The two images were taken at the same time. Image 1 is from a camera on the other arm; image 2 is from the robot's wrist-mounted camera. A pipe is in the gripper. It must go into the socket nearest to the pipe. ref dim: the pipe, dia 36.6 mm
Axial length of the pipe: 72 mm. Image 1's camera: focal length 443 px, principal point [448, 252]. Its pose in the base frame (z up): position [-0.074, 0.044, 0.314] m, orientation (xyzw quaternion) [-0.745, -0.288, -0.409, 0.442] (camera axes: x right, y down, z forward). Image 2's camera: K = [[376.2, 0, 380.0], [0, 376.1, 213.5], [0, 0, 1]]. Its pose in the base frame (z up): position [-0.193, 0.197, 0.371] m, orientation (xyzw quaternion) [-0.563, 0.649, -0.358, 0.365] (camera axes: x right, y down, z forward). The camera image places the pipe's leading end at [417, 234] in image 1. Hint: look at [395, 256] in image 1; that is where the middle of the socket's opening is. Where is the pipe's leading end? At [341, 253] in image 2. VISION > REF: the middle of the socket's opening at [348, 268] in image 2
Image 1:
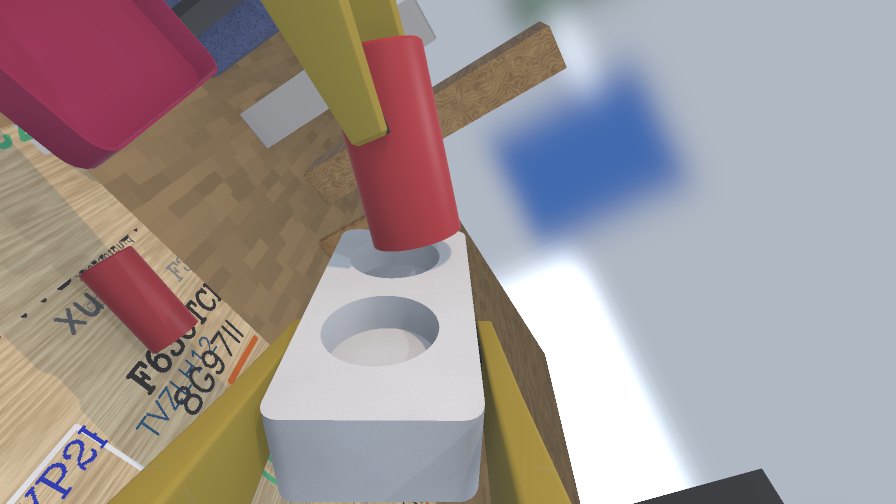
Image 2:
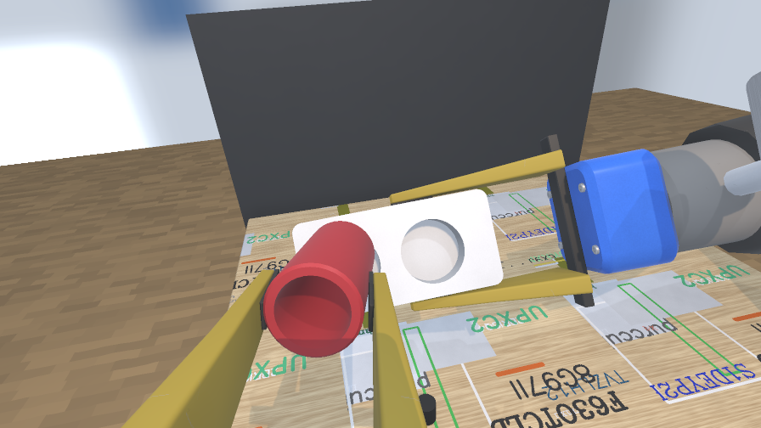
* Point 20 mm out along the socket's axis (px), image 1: [393, 211]
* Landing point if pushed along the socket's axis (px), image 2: [342, 252]
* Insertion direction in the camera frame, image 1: [-0.02, 0.89, 0.45]
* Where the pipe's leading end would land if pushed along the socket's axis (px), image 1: [417, 254]
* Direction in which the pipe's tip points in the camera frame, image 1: [0.20, 0.93, 0.32]
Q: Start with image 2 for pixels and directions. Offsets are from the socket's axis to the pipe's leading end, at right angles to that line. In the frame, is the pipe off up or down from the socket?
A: up
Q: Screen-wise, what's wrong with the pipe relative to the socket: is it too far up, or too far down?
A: It's too far up on the screen.
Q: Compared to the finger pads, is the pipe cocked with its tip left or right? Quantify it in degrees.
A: Right, 5°
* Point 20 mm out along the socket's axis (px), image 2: [346, 271]
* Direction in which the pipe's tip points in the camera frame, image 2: [0.04, -0.19, 0.98]
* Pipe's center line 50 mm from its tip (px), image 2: [324, 289]
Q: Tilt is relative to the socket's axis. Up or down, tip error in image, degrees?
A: Up 14°
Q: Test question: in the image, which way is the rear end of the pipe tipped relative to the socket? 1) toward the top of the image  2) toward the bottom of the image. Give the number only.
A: 2
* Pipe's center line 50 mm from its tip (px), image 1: [387, 110]
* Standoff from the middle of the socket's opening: 9.0 mm
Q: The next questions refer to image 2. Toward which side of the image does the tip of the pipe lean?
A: Right
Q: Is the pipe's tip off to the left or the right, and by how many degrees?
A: The right, 5°
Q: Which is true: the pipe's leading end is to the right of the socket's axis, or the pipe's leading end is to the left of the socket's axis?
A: Left
